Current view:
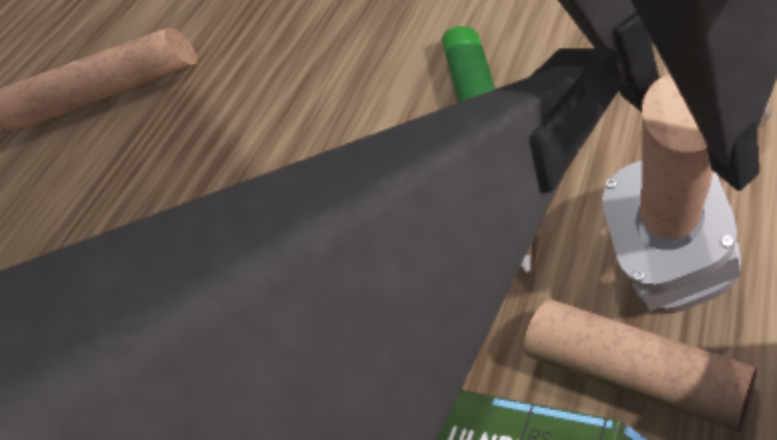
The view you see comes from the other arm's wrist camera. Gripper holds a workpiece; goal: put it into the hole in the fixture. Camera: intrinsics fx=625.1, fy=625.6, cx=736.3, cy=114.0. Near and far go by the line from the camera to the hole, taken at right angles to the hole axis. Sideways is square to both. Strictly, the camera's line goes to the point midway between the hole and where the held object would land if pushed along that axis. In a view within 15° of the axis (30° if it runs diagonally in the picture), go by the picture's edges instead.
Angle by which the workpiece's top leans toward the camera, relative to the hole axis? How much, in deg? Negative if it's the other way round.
12
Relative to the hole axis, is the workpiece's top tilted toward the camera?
yes
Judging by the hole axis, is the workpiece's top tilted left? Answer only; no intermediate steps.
no
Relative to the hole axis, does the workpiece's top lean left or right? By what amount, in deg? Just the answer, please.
right, 8 degrees
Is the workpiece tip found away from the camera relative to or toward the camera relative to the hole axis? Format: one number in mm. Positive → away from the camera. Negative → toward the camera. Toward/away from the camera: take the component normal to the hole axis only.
-2.0
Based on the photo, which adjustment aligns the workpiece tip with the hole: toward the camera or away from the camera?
away
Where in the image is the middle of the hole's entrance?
(670, 217)
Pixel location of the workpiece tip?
(671, 210)
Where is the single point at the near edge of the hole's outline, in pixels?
(680, 247)
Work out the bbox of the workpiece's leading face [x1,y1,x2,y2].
[640, 181, 700, 239]
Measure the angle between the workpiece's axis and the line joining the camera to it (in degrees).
17 degrees
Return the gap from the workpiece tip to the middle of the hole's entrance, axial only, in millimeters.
9.2 mm
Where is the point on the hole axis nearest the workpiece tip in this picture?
(666, 206)
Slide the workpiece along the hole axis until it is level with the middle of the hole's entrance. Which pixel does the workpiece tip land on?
(674, 221)
